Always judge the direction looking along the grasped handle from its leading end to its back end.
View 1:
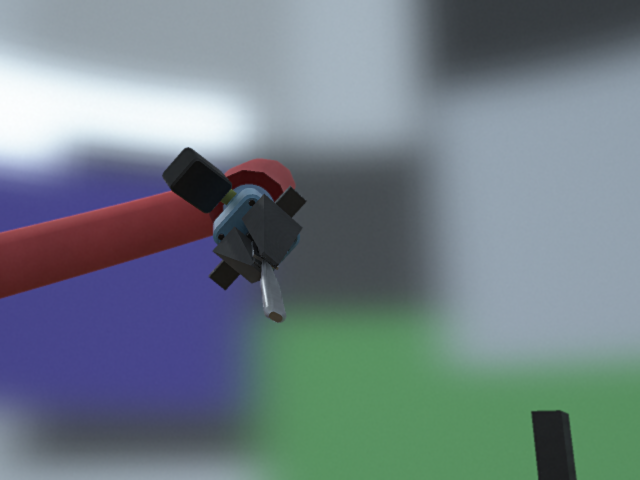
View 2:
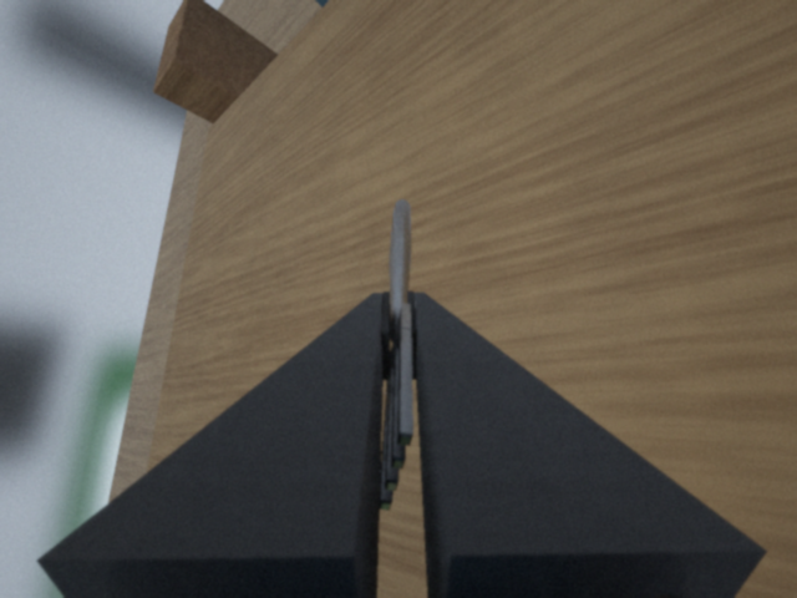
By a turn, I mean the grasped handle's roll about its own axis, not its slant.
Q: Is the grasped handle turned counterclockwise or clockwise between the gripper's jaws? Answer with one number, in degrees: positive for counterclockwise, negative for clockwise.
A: 12
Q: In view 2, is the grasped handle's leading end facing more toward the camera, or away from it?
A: away
